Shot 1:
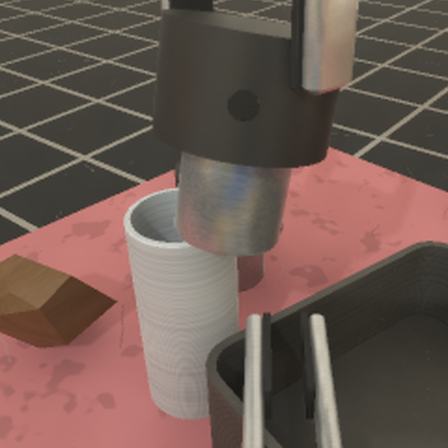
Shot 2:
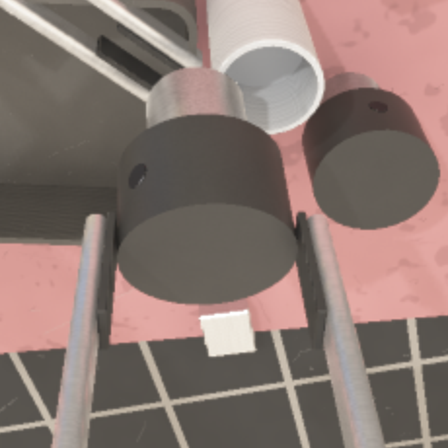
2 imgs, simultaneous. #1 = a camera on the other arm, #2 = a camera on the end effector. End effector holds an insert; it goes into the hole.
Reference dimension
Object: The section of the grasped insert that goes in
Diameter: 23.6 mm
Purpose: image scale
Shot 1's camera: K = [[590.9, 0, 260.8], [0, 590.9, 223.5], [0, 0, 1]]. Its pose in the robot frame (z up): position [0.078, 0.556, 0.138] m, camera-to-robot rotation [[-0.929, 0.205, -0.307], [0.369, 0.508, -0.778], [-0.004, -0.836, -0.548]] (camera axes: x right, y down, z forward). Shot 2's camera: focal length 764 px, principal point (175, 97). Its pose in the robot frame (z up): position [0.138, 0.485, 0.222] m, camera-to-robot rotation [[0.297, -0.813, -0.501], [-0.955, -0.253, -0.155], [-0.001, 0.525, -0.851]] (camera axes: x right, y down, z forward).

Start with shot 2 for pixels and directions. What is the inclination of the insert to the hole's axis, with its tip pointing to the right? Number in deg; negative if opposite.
0

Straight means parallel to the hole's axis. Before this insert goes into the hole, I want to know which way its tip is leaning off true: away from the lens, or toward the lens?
Toward the lens

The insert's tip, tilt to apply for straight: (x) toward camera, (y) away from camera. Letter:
y
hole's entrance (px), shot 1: (180, 214)
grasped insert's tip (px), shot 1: (226, 233)
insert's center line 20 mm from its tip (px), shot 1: (239, 147)
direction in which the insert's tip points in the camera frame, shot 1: [-0.15, 0.91, 0.38]
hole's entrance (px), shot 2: (268, 89)
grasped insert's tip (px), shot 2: (194, 100)
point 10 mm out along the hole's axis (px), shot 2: (273, 111)
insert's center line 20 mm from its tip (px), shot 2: (199, 163)
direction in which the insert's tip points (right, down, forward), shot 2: [-0.04, -0.71, 0.70]
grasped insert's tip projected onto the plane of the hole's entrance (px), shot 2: (194, 93)
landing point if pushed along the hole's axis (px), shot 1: (227, 246)
